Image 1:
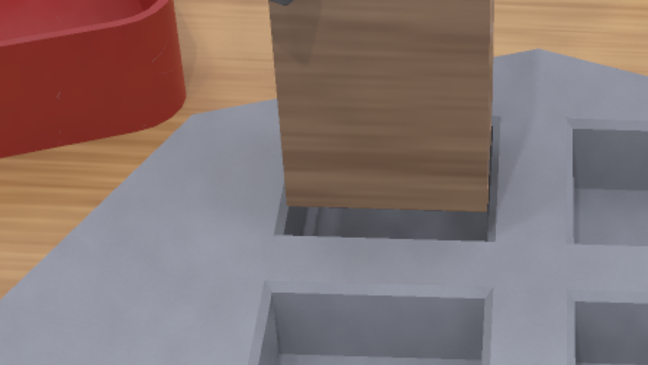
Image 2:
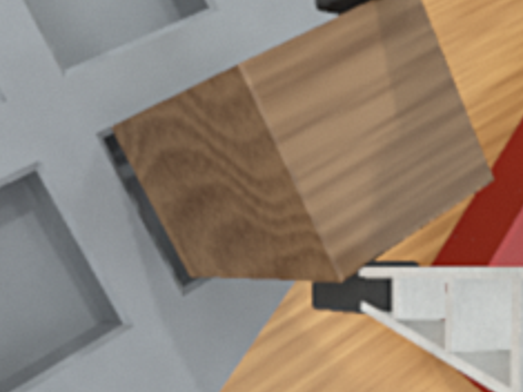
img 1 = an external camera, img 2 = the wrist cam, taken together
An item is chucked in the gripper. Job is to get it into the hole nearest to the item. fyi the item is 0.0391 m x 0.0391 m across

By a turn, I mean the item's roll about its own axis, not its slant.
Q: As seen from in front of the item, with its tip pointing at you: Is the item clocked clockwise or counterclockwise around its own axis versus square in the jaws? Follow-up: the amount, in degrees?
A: clockwise, 30 degrees
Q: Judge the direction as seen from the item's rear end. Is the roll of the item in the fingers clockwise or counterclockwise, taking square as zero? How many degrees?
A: counterclockwise, 30 degrees
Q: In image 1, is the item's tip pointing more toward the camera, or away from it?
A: away
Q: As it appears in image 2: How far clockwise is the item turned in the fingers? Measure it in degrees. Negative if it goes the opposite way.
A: -30
